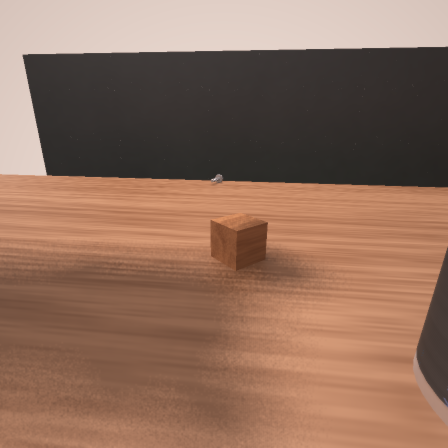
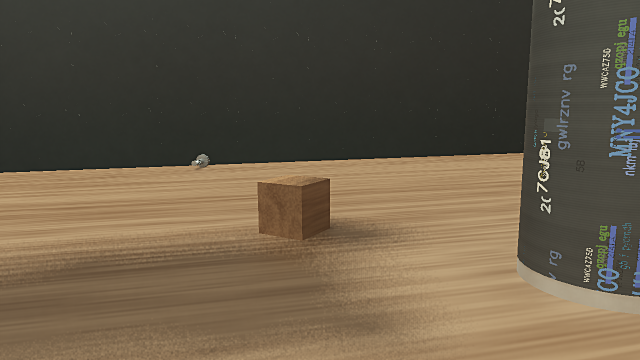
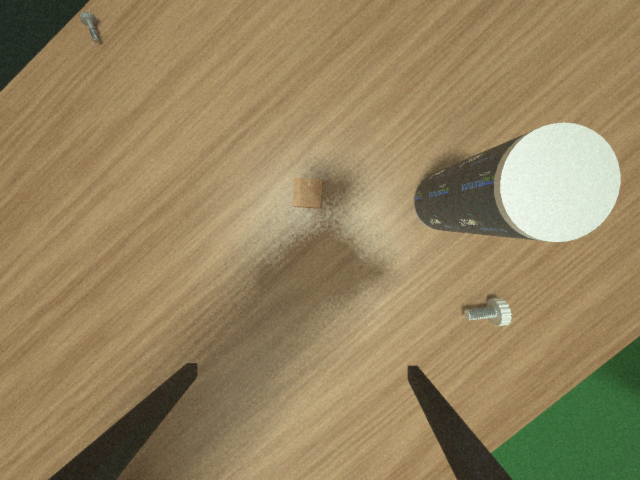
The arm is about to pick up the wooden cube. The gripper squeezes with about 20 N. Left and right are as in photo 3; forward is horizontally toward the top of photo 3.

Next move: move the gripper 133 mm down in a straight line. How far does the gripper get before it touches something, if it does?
All the way
